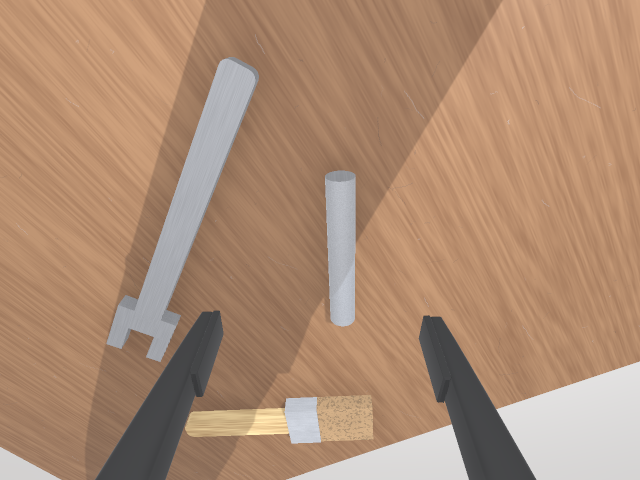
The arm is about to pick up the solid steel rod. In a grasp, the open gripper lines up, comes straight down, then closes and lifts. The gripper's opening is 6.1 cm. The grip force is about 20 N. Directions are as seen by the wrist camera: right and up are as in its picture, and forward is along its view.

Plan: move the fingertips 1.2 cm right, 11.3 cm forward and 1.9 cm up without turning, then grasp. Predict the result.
It's held firmly, and lifts cleanly.
